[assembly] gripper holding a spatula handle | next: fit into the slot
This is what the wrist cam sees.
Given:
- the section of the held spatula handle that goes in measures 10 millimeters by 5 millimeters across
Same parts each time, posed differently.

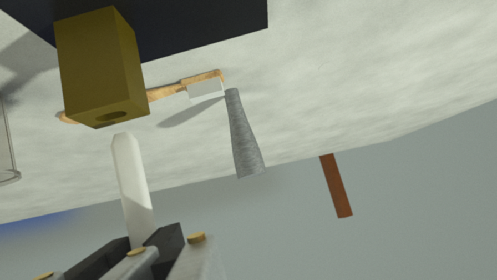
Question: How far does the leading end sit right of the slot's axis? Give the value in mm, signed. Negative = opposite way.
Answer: 2.6
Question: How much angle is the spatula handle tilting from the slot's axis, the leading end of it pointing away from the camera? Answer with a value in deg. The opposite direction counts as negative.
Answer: -5.5
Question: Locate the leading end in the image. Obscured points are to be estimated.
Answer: [121, 133]

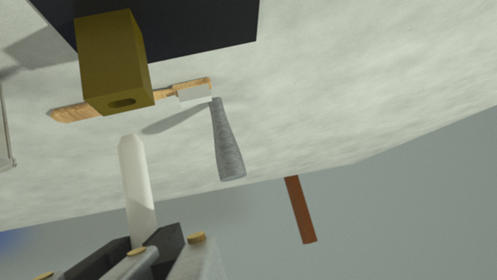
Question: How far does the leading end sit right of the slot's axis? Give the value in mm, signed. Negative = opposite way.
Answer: 0.5
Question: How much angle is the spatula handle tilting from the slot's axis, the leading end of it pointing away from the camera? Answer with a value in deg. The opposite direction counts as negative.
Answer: 0.0
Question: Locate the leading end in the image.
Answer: [128, 135]

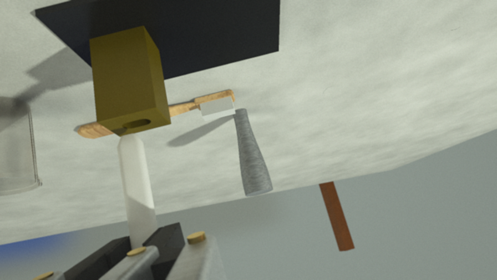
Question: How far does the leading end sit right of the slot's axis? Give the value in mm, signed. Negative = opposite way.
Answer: -3.6
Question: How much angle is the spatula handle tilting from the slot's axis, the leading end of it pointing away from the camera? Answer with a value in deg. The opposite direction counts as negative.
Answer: -1.7
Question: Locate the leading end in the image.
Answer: [128, 135]

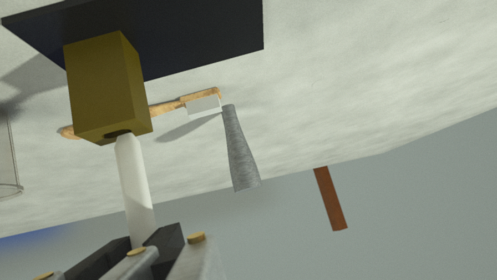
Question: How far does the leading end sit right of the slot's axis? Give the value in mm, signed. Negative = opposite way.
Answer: 2.9
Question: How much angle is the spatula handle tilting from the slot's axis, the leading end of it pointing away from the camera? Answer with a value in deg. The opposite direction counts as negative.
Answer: -1.1
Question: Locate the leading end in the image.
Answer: [125, 135]

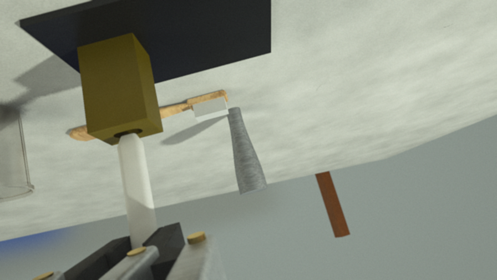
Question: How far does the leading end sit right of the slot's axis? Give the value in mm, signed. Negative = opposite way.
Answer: 0.0
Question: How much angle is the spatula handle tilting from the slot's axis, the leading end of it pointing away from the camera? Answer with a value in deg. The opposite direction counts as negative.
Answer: 0.0
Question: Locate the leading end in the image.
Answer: [128, 135]
